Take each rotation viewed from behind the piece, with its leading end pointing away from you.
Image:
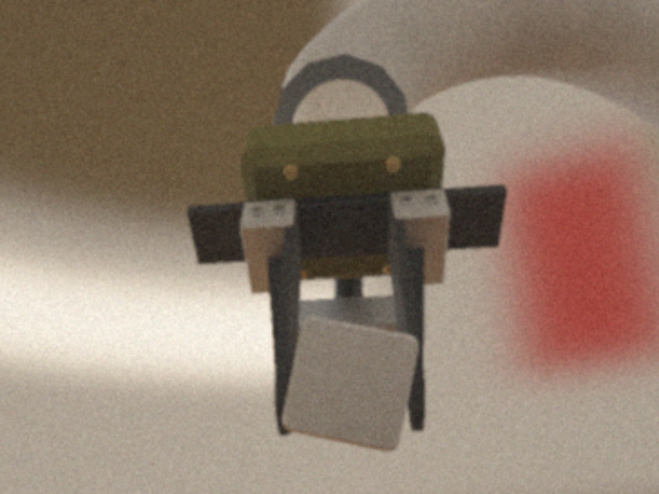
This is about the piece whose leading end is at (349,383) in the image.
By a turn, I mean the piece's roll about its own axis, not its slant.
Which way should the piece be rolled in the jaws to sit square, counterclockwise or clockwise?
clockwise
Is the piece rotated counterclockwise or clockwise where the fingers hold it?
counterclockwise
